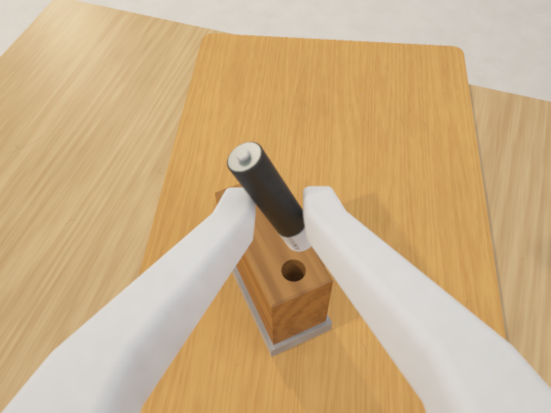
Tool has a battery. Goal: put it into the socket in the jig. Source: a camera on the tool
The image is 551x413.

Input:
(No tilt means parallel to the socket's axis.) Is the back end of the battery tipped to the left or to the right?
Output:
left

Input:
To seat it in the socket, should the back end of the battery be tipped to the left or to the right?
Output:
right

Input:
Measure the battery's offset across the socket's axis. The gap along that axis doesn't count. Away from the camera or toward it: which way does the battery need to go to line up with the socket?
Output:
away

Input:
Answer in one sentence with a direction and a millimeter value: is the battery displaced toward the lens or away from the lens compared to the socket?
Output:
It is displaced 21.3 mm toward the lens.

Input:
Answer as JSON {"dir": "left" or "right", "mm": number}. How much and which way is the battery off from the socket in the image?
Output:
{"dir": "right", "mm": 2.7}
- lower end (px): (302, 237)
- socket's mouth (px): (293, 270)
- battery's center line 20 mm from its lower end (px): (278, 205)
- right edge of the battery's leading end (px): (316, 235)
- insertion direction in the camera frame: [0.01, 0.55, 0.83]
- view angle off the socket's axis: 26 degrees
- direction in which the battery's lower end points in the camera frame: [0.38, 0.53, 0.76]
